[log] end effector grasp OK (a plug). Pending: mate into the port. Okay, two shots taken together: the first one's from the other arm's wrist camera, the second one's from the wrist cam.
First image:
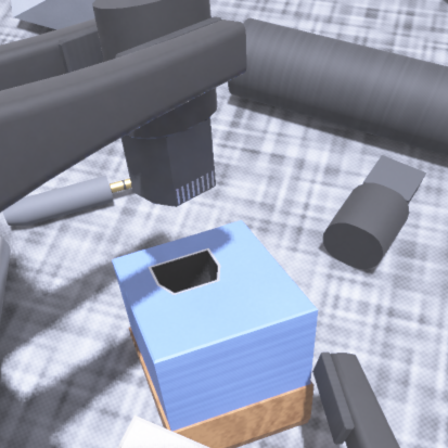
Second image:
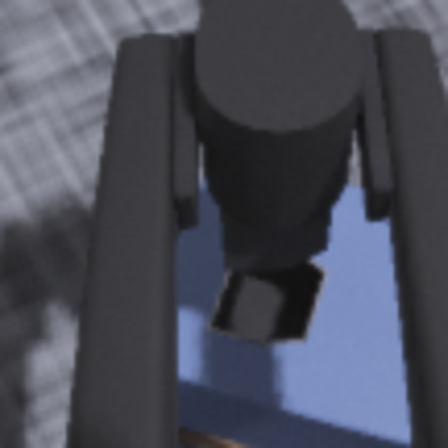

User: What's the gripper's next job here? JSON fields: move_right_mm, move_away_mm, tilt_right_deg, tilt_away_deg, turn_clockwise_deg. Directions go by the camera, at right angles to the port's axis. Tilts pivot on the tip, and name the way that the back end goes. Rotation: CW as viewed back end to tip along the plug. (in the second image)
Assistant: {"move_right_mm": -0.2, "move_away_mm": -0.7, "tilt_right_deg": 0, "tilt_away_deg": 0, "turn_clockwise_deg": 20}
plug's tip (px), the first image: (178, 187)
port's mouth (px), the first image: (187, 272)
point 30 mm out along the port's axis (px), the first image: (170, 161)
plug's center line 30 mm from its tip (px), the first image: (156, 35)
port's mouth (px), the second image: (271, 292)
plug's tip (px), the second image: (274, 215)
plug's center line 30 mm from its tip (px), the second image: (277, 84)
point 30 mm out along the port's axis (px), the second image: (272, 197)
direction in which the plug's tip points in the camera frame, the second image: [-0.04, 0.59, 0.81]
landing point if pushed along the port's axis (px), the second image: (272, 288)
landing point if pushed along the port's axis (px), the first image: (190, 271)
